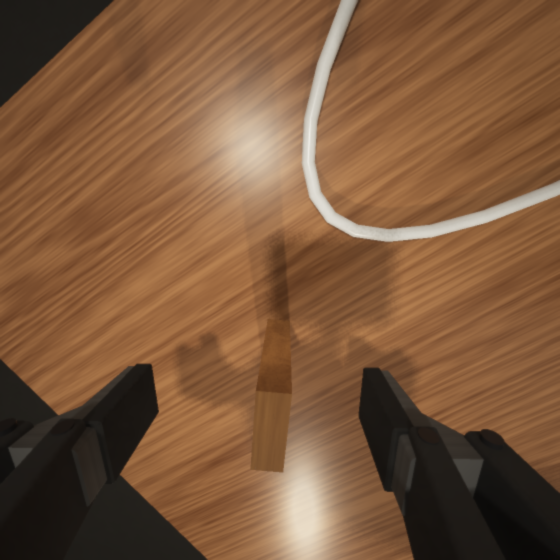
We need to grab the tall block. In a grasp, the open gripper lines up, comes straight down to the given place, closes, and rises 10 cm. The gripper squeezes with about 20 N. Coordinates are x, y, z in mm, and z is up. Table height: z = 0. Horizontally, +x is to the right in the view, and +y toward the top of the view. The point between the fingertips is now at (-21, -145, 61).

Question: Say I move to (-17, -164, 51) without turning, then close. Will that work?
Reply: Yes.
